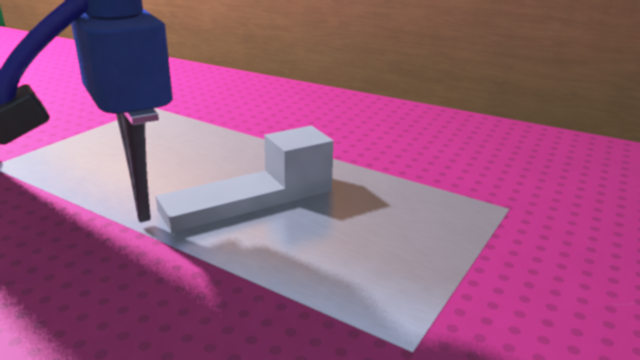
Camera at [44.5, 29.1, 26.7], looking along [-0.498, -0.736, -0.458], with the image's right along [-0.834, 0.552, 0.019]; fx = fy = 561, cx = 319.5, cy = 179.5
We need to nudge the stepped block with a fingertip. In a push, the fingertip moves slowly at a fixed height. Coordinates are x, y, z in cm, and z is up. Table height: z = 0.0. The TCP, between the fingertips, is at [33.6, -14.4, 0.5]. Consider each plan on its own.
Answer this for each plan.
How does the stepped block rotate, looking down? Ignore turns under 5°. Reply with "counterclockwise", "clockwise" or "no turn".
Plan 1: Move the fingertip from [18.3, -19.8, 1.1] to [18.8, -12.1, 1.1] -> clockwise
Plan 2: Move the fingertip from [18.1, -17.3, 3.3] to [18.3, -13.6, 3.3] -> clockwise
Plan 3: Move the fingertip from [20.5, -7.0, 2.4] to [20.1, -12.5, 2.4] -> counterclockwise
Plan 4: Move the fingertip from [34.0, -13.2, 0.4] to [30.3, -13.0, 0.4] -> no turn
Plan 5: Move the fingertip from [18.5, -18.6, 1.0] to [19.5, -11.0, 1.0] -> clockwise
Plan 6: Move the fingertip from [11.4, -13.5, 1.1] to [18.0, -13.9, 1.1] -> no turn
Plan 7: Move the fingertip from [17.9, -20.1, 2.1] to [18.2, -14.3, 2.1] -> clockwise
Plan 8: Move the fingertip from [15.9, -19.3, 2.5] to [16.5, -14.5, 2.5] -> clockwise
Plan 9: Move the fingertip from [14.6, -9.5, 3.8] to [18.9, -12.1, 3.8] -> counterclockwise
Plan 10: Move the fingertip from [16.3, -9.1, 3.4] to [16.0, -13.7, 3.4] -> counterclockwise
